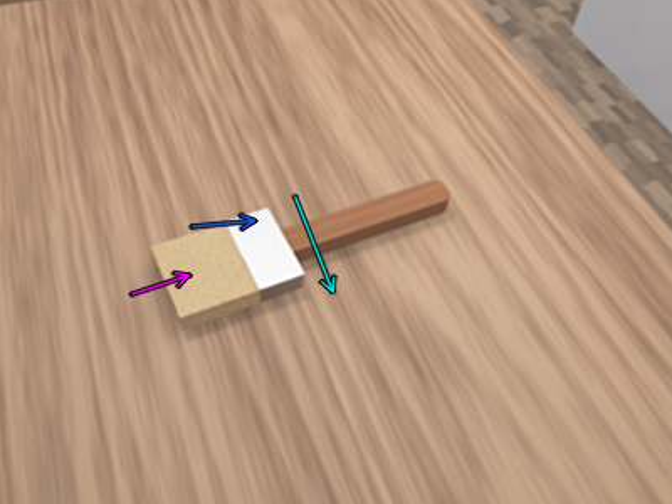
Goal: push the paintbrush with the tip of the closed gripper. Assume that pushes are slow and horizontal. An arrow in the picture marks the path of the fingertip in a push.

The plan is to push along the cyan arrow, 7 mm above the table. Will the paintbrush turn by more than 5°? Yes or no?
Yes
